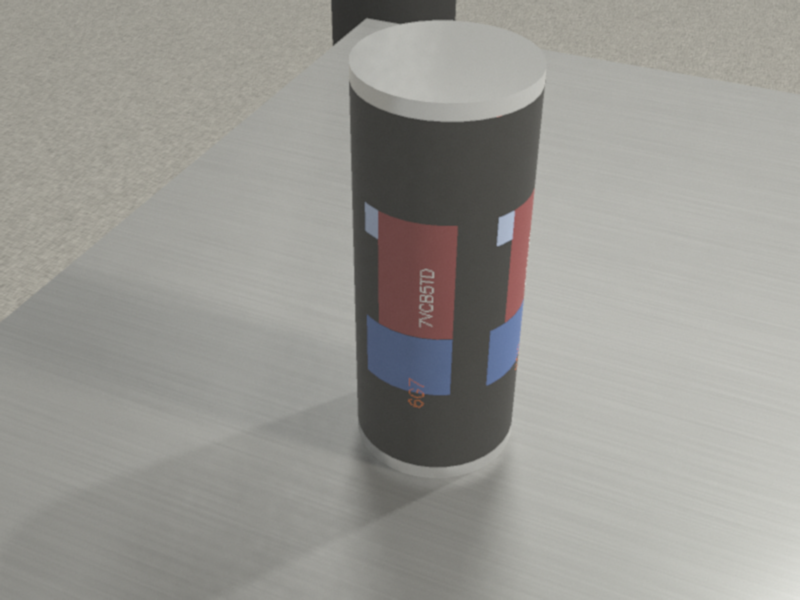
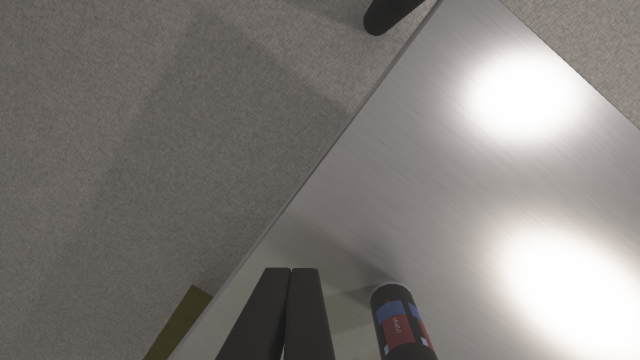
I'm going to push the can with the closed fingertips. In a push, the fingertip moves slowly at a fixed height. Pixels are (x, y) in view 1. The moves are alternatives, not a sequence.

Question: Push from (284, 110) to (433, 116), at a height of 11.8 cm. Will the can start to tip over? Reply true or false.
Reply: true

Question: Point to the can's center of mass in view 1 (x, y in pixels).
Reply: (440, 263)

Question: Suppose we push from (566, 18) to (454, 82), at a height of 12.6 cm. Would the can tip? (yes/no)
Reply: yes
